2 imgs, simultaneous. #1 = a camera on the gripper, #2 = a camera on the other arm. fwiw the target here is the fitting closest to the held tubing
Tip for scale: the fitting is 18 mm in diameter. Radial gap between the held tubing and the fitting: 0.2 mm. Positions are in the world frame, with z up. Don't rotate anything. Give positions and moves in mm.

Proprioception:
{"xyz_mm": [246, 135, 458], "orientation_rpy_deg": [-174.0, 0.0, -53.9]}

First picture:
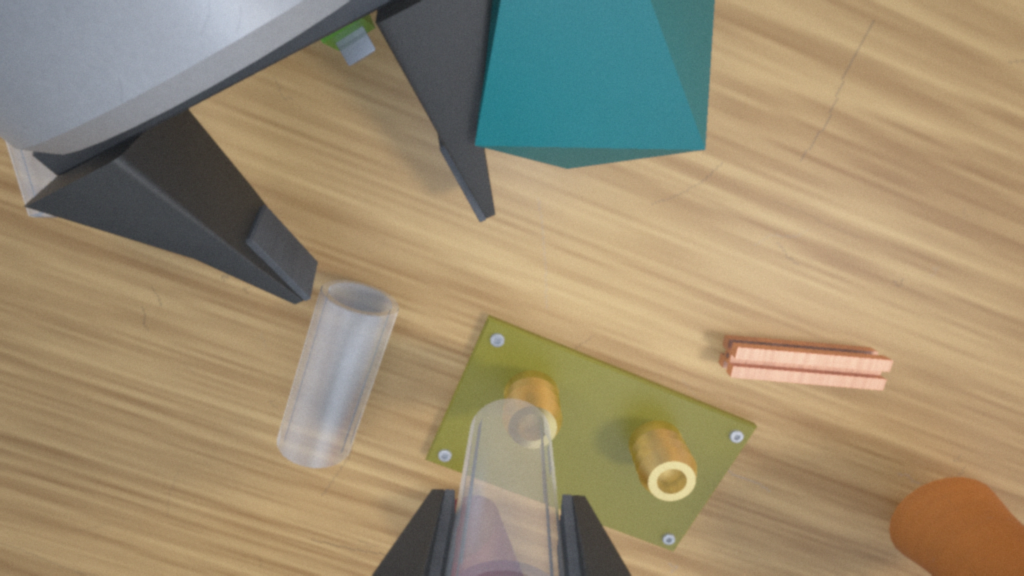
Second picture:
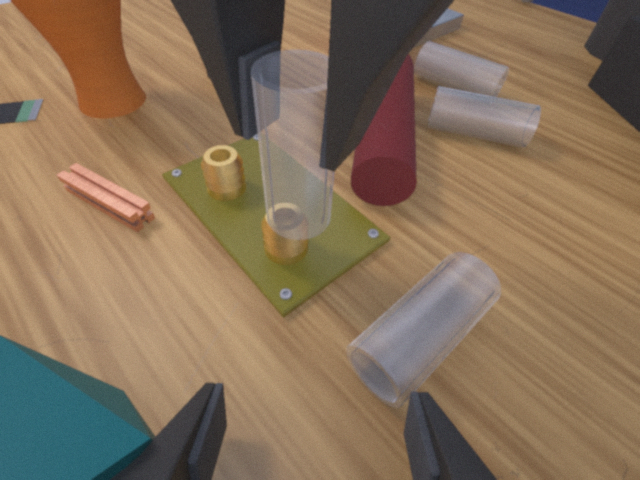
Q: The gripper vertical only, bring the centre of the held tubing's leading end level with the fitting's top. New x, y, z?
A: [246, 135, 454]
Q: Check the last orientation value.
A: [-174.0, 0.0, -53.9]
